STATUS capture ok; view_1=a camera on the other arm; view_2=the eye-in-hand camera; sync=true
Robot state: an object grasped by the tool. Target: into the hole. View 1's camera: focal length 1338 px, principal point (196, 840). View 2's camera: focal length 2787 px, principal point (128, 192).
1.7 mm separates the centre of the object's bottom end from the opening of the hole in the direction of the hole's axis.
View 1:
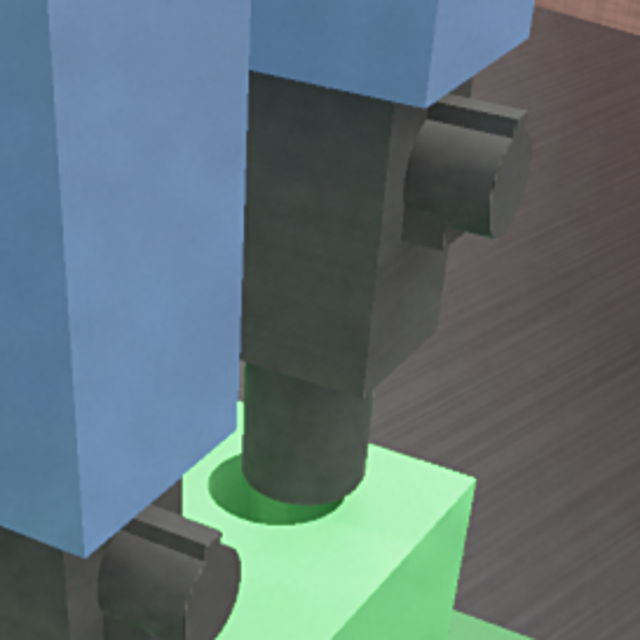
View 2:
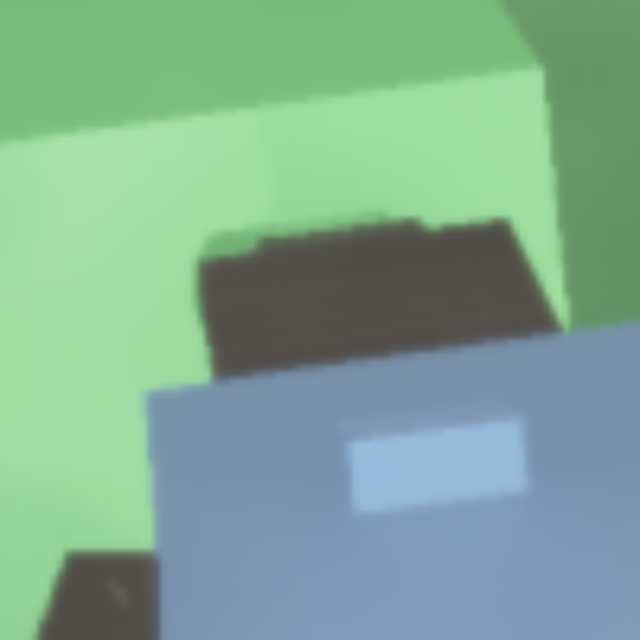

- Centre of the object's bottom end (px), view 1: (303, 472)
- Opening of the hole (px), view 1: (277, 485)
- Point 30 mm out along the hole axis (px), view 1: (297, 137)
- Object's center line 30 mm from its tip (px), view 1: (329, 115)
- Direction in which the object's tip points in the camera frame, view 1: [-0.01, 0.68, 0.73]
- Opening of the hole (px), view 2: (305, 286)
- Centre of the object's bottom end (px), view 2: (342, 278)
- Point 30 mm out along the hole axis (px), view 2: (356, 494)
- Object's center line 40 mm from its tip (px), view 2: (430, 579)
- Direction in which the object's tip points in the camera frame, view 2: [-0.02, -0.30, 0.96]
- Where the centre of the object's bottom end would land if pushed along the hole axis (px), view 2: (340, 268)
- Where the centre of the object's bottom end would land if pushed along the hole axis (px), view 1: (301, 488)
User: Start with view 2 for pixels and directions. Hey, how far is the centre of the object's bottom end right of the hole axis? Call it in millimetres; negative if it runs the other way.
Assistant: 2.2
